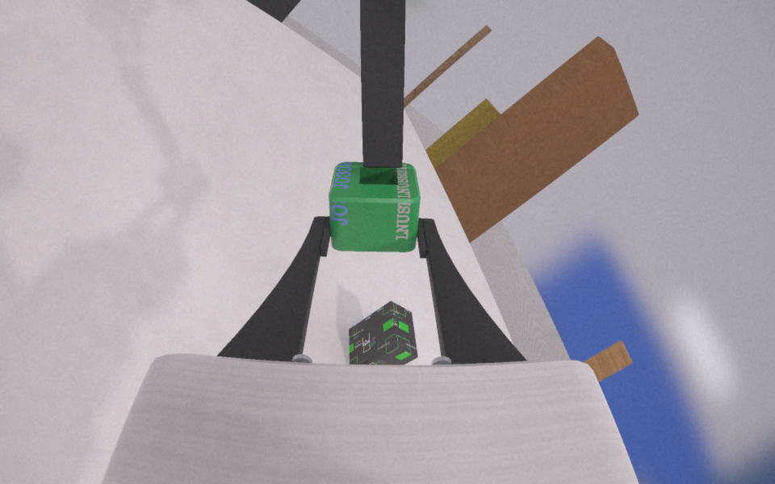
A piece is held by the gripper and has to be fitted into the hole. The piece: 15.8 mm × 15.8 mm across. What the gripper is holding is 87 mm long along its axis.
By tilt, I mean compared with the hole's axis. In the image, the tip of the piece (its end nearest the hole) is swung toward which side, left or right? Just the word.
right
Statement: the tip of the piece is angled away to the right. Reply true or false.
true
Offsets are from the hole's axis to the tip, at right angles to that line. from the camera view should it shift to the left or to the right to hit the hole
to the left
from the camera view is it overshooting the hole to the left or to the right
to the right
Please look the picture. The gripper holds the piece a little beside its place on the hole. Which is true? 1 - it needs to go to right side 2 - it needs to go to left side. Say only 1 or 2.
2
